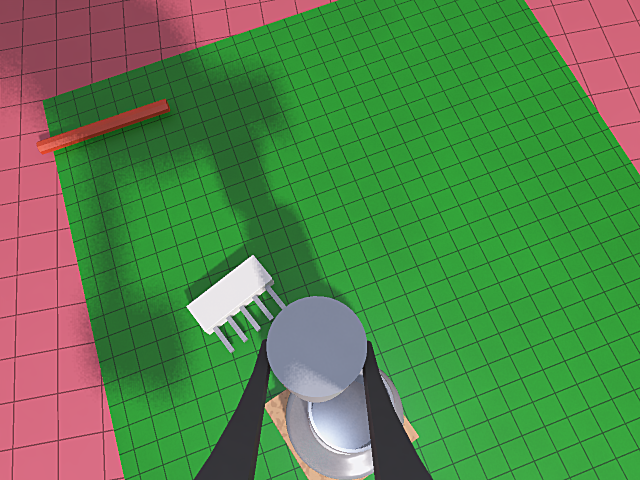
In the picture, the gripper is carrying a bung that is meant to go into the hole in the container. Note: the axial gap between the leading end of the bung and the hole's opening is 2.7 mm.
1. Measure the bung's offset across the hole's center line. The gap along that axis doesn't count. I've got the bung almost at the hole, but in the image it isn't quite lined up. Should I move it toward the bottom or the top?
bottom

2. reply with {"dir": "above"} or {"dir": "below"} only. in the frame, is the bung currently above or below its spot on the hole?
{"dir": "above"}

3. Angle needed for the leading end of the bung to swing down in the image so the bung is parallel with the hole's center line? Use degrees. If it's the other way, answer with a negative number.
0

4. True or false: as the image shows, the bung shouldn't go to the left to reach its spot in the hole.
True
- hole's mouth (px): (351, 406)
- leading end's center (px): (316, 365)
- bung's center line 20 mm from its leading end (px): (316, 354)
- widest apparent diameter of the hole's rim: 84 px
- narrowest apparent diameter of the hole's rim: 80 px
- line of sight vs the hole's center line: 6°
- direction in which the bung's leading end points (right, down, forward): [-0.01, 0.38, 0.93]
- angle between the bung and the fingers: 44°
